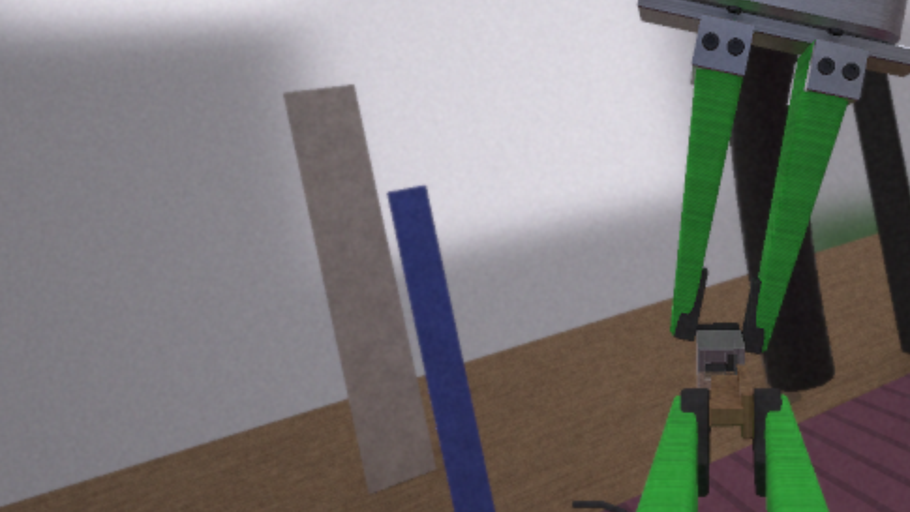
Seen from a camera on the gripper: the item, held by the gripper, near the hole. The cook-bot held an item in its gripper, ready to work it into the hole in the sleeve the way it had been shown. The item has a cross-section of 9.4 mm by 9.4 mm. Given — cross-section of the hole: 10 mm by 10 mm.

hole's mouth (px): (721, 371)
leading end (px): (729, 383)
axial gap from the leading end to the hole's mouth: 28 mm
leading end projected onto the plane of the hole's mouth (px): (722, 344)
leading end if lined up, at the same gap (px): (728, 413)

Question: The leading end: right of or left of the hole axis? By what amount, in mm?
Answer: 2 mm right

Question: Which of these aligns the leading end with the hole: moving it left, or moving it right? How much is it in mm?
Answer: 2 mm left

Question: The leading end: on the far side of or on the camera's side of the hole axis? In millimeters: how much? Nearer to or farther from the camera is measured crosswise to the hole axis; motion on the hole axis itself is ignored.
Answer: 8 mm to the camera's side

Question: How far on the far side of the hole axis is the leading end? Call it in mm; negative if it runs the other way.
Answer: -8

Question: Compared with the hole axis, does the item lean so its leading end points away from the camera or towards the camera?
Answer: away

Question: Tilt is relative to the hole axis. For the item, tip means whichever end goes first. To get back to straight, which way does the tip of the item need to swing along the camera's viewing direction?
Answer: Toward the camera
